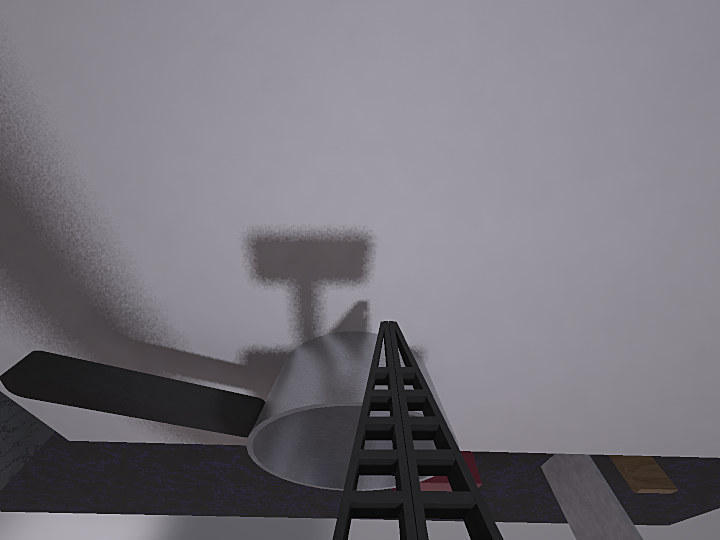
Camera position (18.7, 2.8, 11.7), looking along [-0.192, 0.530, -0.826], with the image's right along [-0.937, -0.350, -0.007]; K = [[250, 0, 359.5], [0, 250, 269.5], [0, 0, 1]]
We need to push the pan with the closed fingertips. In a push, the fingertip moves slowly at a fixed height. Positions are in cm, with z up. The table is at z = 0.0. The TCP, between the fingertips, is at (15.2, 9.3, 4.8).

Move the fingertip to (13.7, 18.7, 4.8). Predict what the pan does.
It slides along with almost no turn.

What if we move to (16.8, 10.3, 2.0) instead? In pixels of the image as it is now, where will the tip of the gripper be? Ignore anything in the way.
(343, 288)

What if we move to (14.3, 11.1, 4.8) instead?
(389, 356)

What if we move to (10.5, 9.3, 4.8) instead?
(487, 352)
